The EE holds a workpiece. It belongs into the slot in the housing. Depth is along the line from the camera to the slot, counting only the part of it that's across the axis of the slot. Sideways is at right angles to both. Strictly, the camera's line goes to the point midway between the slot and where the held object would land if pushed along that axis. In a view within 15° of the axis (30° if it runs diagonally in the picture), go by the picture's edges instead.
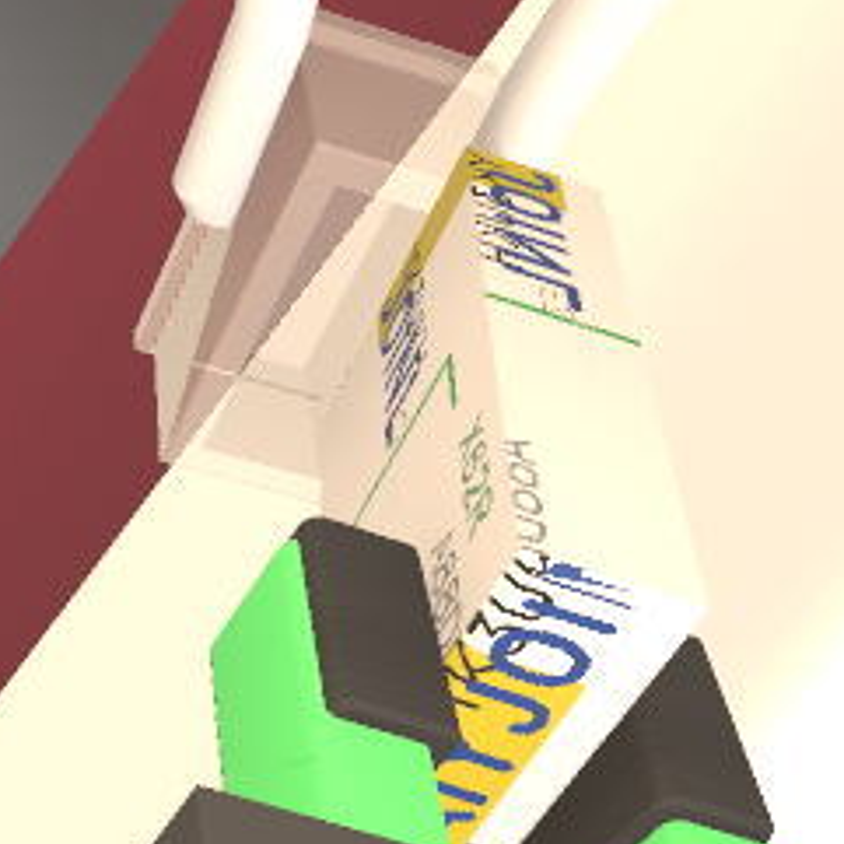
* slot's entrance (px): [327, 343]
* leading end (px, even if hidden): [451, 308]
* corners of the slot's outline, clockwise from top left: [335, 185], [470, 225], [320, 480], [201, 448]
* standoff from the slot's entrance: 1.5 mm
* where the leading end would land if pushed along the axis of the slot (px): [448, 298]
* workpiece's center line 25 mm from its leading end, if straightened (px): [504, 496]
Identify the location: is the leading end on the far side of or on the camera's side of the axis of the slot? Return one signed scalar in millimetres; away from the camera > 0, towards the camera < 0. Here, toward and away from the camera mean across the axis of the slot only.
-1.4
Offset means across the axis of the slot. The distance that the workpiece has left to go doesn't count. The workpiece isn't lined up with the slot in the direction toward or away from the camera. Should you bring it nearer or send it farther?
Farther
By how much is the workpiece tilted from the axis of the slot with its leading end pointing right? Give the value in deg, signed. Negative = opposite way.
5.1
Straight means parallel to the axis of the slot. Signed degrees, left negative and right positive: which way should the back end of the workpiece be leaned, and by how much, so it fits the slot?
+5.1°
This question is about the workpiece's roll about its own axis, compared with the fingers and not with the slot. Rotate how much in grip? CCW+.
-5.7°
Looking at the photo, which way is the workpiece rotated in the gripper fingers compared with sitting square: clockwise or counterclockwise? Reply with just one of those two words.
counterclockwise
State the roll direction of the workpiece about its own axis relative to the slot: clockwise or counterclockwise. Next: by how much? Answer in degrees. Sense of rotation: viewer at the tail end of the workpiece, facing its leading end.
1.5° counterclockwise
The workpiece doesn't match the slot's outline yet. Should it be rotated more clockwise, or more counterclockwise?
It should be rotated more clockwise.
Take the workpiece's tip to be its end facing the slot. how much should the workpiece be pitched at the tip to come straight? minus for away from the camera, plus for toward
+4.4°
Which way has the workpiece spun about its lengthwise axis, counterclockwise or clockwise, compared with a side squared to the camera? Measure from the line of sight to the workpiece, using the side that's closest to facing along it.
clockwise
